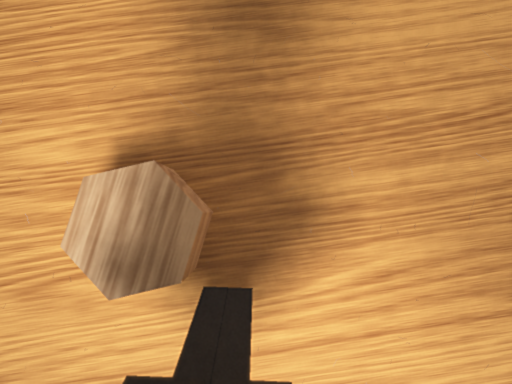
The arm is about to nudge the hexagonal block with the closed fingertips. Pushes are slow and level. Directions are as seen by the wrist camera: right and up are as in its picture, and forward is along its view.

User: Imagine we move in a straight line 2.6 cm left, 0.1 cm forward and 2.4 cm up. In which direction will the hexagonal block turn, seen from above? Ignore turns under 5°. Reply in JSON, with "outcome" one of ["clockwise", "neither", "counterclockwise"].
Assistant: {"outcome": "neither"}
